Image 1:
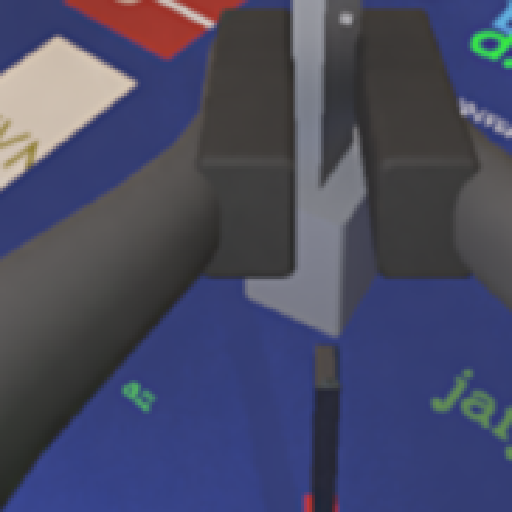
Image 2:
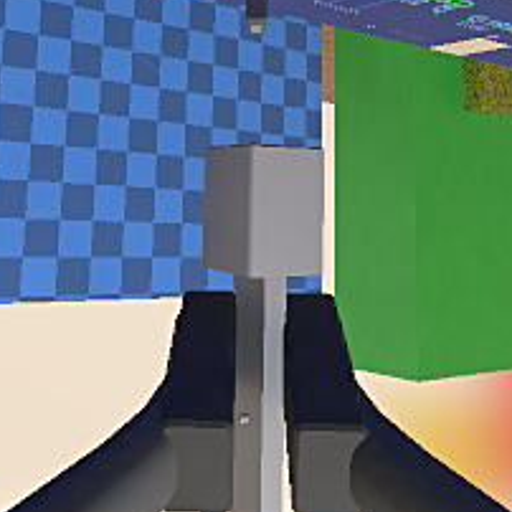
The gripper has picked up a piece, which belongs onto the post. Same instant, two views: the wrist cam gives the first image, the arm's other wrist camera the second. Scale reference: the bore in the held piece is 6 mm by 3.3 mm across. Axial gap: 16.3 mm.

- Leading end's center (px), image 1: x=319, y=272
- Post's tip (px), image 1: x=327, y=362
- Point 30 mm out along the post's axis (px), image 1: x=334, y=183
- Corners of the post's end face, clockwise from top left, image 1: x=321, y=346, x=333, y=346, x=334, y=378, x=322, y=378
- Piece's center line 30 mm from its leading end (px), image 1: x=326, y=50
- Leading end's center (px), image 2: x=263, y=147
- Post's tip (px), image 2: x=256, y=28
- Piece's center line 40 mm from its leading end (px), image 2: x=256, y=463
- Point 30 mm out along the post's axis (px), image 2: x=252, y=252
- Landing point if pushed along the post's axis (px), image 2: x=265, y=28
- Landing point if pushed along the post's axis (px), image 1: x=317, y=362
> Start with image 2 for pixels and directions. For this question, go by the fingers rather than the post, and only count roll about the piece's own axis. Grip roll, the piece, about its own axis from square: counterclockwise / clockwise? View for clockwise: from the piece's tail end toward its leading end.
Clockwise
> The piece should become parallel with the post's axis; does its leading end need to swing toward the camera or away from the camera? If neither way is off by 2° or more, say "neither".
Away
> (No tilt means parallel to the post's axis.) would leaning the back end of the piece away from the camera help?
no
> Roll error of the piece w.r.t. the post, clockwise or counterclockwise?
Clockwise
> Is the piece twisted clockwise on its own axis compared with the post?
Yes
